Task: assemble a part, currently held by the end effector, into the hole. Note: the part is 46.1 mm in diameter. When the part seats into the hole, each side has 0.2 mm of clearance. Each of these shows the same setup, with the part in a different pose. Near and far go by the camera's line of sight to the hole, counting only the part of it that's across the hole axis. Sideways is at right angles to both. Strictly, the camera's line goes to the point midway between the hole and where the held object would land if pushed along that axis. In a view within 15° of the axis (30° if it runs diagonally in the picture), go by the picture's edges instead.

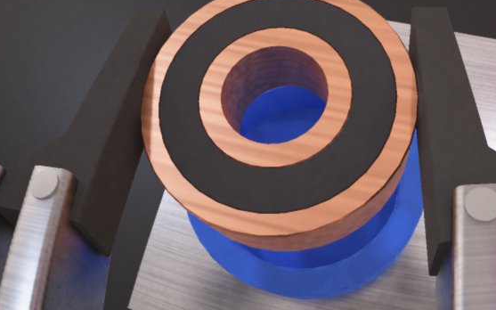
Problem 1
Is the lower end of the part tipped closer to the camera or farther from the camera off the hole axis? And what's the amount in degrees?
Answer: 0.0 degrees

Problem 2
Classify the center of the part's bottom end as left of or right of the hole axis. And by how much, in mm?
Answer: 0 mm

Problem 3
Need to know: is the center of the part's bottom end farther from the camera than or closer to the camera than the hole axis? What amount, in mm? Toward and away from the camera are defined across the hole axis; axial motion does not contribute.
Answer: 0 mm
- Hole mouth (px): (301, 170)
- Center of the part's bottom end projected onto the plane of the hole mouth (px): (301, 170)
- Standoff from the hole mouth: 26 mm

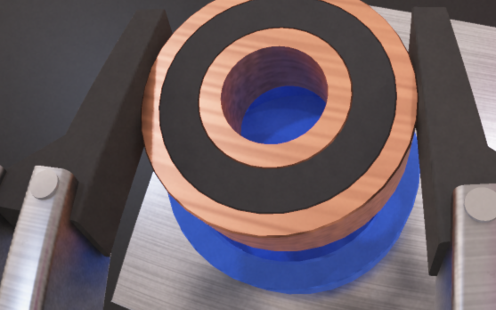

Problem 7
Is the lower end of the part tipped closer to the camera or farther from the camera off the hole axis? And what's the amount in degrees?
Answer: Closer, 0.3 degrees

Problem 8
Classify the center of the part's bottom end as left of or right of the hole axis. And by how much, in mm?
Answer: Right, 2 mm

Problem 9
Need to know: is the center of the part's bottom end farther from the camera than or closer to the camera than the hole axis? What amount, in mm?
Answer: Closer, 2 mm
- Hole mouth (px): (288, 159)
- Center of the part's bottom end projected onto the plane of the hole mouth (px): (299, 162)
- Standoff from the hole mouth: 21 mm

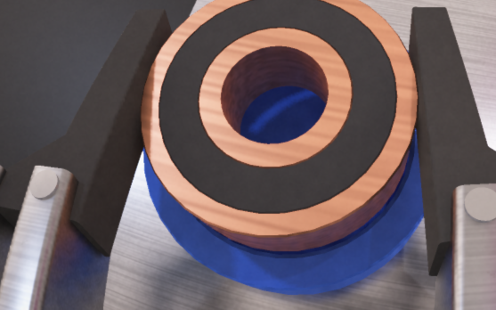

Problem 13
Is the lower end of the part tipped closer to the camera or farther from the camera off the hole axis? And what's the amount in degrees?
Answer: 0.0 degrees

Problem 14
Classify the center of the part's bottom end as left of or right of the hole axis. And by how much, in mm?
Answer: 0 mm

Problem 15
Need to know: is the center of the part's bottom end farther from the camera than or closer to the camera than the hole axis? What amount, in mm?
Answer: 0 mm
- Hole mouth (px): (288, 131)
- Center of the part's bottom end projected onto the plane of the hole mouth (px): (287, 131)
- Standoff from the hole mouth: 2 mm

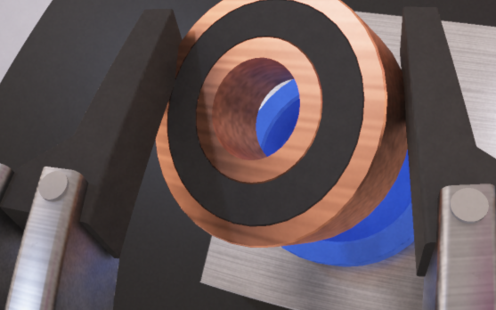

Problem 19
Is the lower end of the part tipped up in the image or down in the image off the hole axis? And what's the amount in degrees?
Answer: Up, 8.2 degrees

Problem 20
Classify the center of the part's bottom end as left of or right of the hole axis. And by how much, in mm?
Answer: Left, 1 mm

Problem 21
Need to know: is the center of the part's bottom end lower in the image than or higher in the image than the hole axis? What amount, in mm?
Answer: Lower, 4 mm
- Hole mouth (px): (339, 159)
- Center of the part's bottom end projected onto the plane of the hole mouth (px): (335, 173)
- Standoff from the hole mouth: 45 mm
